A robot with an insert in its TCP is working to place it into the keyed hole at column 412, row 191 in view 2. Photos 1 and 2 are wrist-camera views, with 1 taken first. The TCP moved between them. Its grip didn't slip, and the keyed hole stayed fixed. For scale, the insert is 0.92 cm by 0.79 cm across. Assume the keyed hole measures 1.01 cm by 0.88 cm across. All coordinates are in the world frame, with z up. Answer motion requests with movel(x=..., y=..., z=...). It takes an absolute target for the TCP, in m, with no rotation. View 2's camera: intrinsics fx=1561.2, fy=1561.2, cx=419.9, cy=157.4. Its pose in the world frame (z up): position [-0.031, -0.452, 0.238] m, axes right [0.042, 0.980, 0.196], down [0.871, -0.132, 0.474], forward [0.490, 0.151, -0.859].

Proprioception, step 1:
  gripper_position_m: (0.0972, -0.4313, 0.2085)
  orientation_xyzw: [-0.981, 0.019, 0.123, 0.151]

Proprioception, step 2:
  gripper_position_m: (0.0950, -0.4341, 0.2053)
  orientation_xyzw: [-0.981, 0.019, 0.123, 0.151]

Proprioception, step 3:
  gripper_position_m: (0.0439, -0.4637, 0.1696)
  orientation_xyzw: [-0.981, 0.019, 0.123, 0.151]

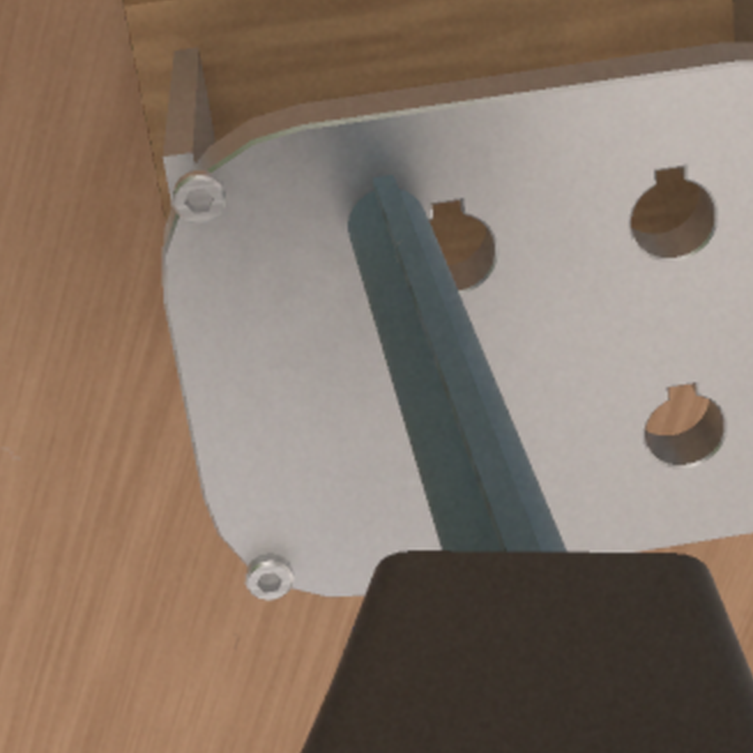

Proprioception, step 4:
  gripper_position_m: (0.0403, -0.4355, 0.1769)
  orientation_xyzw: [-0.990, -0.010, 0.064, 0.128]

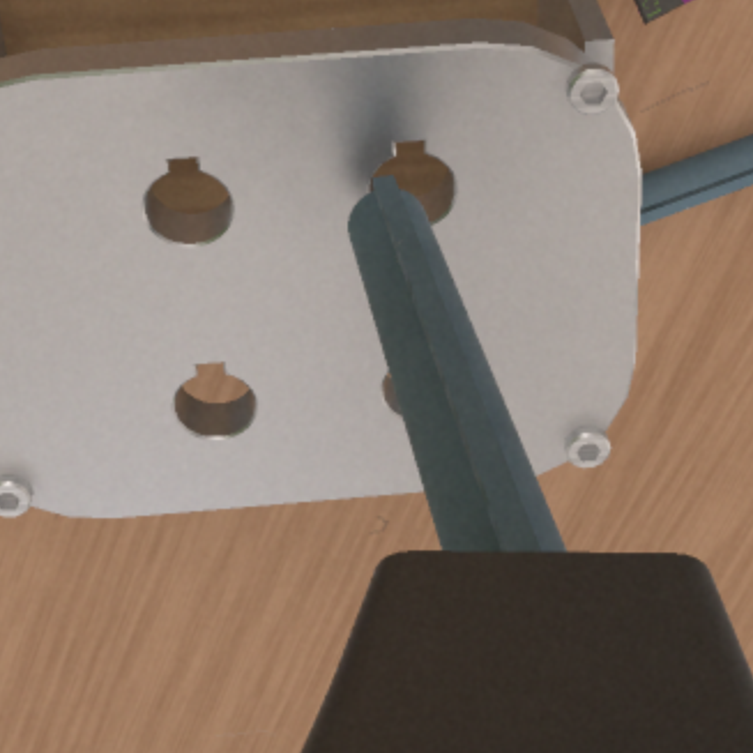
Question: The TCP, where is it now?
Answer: (0.0403, -0.4355, 0.1769)

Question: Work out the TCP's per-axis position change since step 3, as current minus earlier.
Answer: (-0.0036, 0.0282, 0.0073)

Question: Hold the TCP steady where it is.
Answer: movel(x=0.0403, y=-0.4355, z=0.1769)
